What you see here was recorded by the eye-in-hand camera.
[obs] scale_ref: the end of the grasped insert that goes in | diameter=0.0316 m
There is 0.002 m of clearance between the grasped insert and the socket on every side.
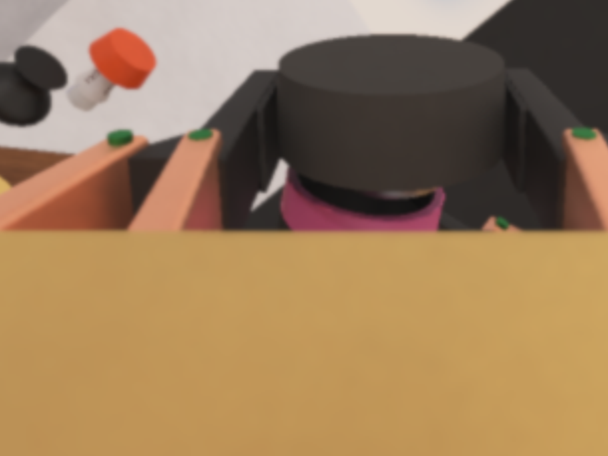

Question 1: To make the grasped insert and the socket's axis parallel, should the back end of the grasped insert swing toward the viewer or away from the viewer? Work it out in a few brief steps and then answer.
If it were straight, the grasped insert would be seen about 66° from end-on
It's seen about 64° from end-on
Its back end leans 66 - 64 = 2° toward the viewer, so its leading end points away from the viewer
So: away
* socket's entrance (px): [365, 179]
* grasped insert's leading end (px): [391, 170]
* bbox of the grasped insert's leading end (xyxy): [333, 147, 448, 198]
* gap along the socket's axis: 4.8 mm
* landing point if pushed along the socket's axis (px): [388, 187]
